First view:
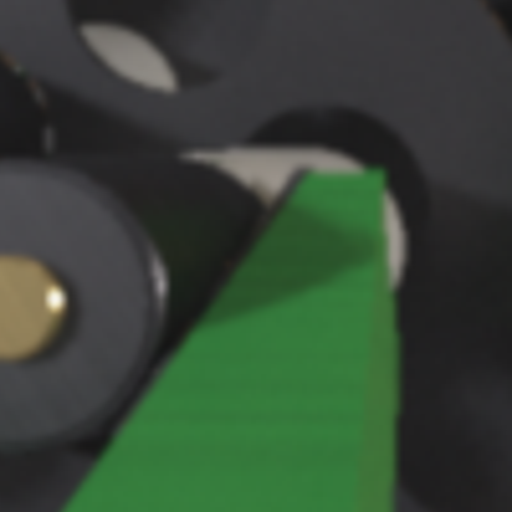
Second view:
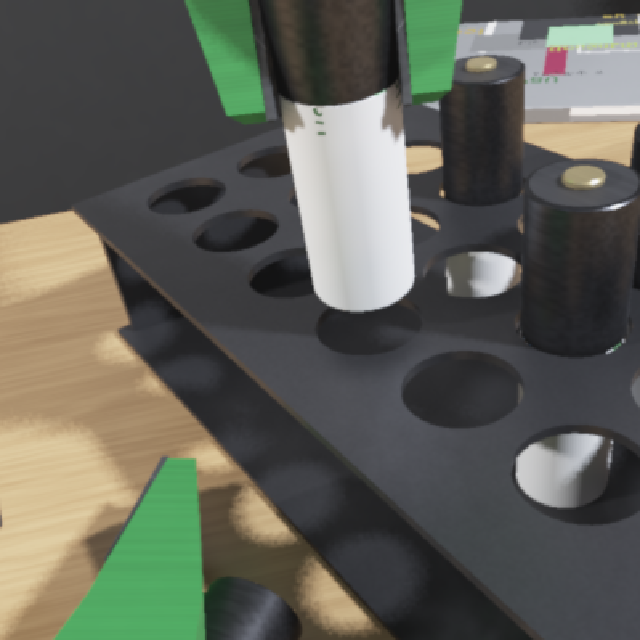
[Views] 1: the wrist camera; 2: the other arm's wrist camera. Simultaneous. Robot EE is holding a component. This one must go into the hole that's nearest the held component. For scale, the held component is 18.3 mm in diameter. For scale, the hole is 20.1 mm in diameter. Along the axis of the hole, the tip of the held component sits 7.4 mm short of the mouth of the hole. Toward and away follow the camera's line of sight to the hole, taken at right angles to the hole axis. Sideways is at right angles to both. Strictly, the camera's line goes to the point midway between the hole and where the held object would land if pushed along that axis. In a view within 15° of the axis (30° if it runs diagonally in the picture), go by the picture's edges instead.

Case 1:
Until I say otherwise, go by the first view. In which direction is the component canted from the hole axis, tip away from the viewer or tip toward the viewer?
away
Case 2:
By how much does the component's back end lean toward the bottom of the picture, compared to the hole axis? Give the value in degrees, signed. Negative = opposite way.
-5
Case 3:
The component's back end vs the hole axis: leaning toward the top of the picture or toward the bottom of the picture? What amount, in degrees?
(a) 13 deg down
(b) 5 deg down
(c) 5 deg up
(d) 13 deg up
c
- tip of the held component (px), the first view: (304, 248)
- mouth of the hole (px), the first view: (325, 207)
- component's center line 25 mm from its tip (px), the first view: (219, 265)
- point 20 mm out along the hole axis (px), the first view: (264, 238)
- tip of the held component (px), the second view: (364, 280)
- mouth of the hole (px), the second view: (368, 322)
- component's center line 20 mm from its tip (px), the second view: (351, 182)
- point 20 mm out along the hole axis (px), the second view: (356, 225)
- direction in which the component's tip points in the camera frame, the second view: [0.11, 0.69, 0.72]
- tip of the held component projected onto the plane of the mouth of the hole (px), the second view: (368, 314)
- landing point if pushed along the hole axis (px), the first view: (326, 236)
